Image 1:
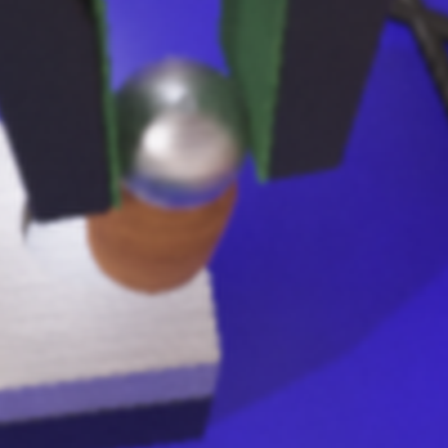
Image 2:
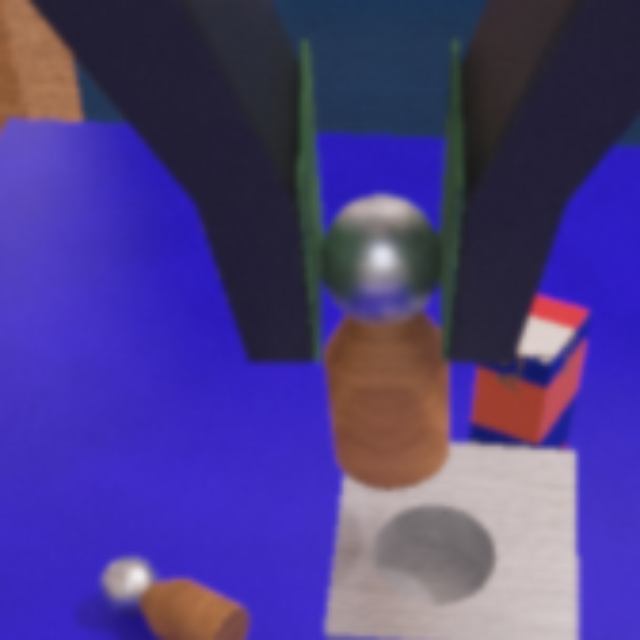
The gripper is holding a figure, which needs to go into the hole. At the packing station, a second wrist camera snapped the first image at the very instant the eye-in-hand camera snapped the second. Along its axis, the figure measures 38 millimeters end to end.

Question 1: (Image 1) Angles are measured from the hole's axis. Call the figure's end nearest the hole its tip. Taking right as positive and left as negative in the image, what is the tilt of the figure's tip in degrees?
-4°
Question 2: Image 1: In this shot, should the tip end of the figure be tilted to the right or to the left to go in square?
It should be tilted to the right.
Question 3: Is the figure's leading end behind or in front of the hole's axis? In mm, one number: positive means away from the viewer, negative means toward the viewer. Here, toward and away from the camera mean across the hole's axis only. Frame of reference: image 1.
-6.8
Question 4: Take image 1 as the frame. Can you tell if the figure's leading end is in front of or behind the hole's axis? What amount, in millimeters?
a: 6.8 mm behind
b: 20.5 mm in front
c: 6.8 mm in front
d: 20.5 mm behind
c
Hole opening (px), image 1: (88, 219)
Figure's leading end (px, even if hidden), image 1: (150, 231)
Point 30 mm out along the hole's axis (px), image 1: (77, 118)
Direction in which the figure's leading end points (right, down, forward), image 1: [-0.11, 0.11, 0.99]
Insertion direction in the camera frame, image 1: [-0.03, 0.16, 0.99]
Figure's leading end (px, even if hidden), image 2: (392, 449)
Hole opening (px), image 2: (434, 553)
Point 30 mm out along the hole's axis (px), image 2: (448, 411)
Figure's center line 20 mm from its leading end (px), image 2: (385, 336)
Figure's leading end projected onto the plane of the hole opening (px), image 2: (390, 508)
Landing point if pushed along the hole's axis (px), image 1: (149, 267)
